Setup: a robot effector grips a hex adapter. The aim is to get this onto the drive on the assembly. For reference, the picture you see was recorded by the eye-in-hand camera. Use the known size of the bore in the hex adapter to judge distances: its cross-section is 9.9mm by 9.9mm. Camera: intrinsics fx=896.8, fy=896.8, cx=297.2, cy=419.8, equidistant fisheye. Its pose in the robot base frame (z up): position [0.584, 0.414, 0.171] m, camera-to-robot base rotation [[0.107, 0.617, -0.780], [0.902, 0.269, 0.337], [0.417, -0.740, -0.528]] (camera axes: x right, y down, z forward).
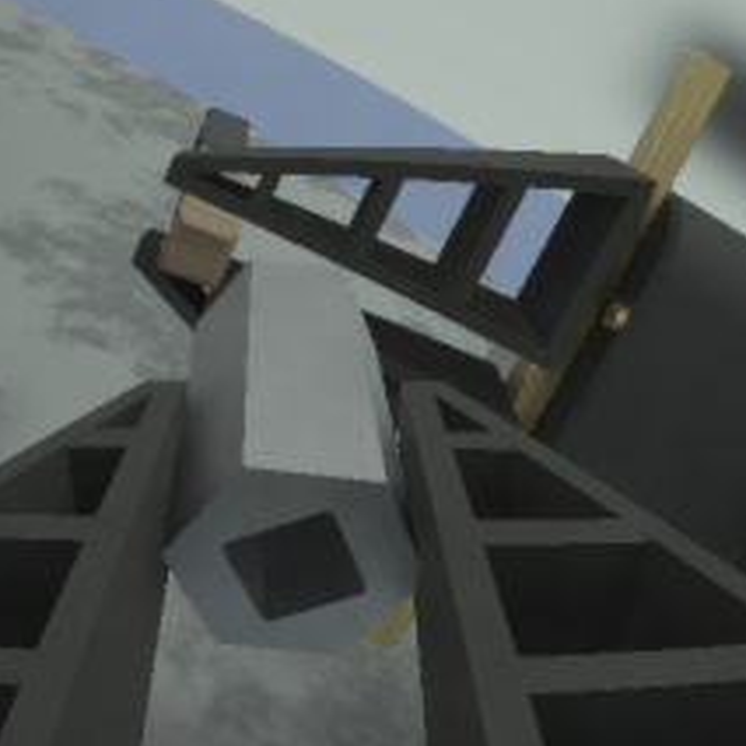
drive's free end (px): (197,252)
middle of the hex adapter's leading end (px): (286,334)
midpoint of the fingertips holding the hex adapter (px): (294,412)
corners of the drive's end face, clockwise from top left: (181,217), (233,238), (212,286), (161,267)
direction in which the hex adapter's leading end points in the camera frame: [-0.03, -0.52, 0.85]
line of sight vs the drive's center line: 17°
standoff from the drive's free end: 16.8 mm
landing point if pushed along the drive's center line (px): (282,291)
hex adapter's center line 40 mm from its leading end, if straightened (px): (302,506)
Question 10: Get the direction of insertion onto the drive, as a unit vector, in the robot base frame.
[-0.98, 0.13, -0.15]
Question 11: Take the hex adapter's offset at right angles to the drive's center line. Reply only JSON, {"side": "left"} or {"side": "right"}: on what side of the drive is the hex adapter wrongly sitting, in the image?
{"side": "right"}
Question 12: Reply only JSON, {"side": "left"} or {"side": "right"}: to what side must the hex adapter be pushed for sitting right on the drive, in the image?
{"side": "left"}
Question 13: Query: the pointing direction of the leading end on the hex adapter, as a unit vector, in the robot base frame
[-0.99, 0.12, -0.07]
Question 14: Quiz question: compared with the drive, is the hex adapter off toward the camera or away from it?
Away from it
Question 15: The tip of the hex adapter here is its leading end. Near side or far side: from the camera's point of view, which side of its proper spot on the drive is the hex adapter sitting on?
Far side
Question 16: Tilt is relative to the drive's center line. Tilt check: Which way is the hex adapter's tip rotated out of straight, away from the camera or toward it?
The tip is rotated 4° toward the camera.
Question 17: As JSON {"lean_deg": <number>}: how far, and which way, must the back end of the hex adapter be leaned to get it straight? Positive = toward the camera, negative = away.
{"lean_deg": 4}
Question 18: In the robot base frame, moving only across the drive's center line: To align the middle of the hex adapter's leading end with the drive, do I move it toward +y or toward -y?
-y
